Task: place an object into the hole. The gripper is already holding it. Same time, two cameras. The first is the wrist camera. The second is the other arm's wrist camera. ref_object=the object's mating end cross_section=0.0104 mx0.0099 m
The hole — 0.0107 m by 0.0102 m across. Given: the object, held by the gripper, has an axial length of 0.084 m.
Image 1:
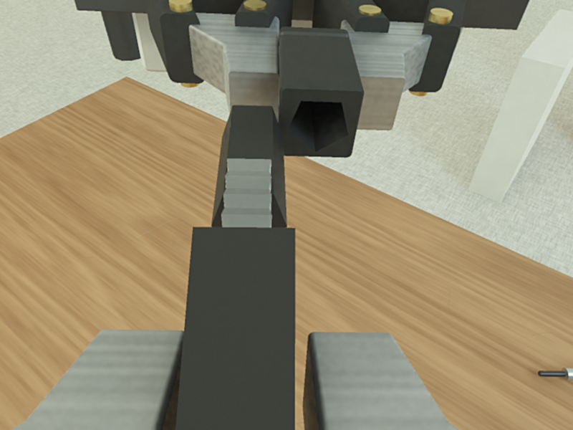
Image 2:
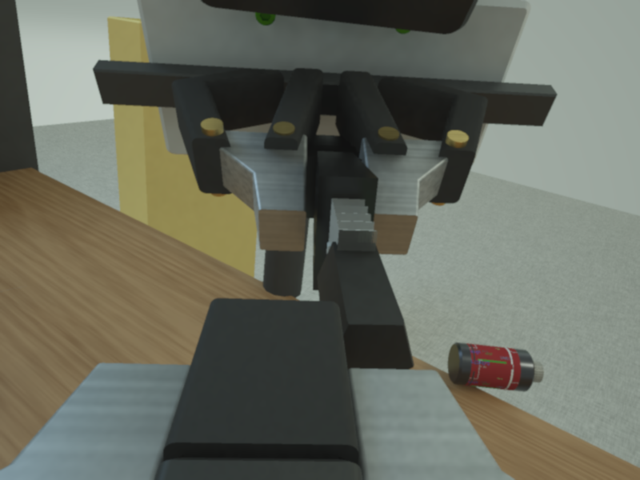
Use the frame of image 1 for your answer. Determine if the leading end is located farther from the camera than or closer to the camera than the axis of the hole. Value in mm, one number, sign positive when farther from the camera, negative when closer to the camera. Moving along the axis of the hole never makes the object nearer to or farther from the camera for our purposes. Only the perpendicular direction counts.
-0.3

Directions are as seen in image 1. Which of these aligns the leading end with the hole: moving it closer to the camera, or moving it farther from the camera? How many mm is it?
farther, 0.3 mm

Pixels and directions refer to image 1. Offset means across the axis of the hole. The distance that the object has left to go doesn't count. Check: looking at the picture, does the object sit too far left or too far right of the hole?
Too far left

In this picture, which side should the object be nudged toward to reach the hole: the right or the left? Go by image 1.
It should be nudged toward the right.

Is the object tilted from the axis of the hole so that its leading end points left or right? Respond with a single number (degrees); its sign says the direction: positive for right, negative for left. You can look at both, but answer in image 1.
-1

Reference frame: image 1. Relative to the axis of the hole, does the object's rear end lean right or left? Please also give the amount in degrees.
right, 1°

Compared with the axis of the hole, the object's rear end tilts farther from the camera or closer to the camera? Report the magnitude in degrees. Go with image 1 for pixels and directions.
0°

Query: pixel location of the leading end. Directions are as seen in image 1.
x=252, y=127

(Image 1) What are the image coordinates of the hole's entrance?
x=318, y=125

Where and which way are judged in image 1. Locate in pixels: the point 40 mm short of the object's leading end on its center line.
x=244, y=350

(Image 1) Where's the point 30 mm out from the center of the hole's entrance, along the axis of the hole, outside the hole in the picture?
x=334, y=268

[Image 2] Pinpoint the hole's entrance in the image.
x=274, y=352

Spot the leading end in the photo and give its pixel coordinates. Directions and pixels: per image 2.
x=372, y=355

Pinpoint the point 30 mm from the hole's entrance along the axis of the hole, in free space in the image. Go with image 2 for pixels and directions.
x=283, y=239

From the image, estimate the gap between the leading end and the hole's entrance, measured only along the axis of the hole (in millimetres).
0.5 mm

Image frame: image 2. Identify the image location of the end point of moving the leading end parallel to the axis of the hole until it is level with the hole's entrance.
x=373, y=358

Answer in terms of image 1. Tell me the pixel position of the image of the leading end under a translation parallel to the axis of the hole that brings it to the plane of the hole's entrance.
x=252, y=125

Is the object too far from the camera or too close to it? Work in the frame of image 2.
Too far from the camera, by 1.8 mm.

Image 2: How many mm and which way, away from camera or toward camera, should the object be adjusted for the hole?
1.8 mm toward the camera.
